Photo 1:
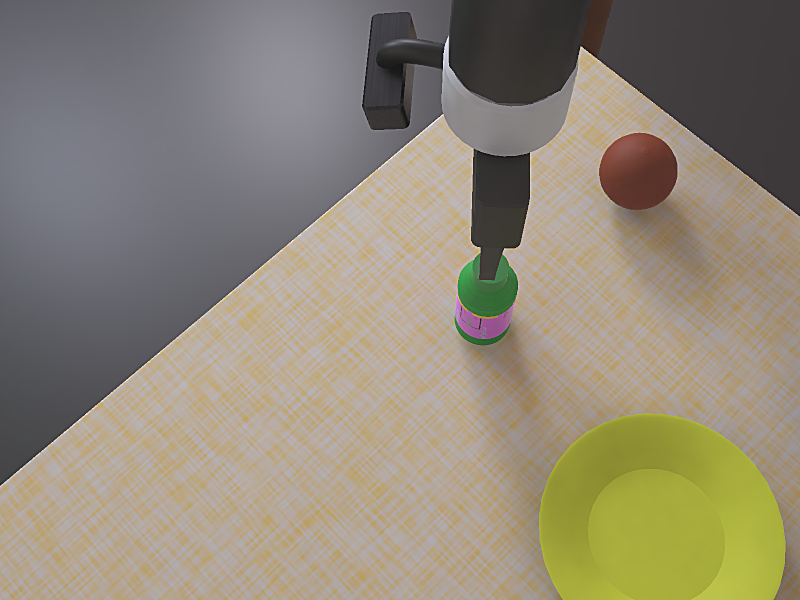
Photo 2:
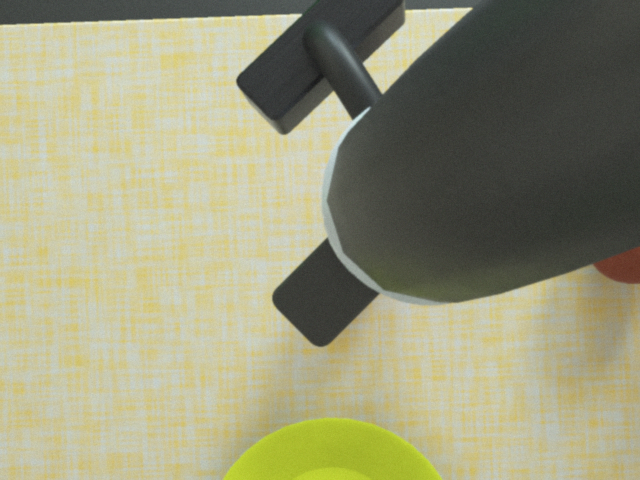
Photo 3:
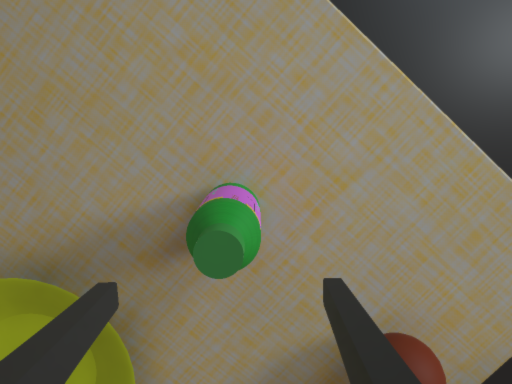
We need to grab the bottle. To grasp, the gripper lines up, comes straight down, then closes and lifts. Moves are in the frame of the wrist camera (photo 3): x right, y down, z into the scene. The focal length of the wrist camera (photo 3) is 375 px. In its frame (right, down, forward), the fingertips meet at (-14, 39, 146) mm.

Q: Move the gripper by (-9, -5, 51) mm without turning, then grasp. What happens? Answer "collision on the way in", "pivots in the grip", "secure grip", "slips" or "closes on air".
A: closes on air
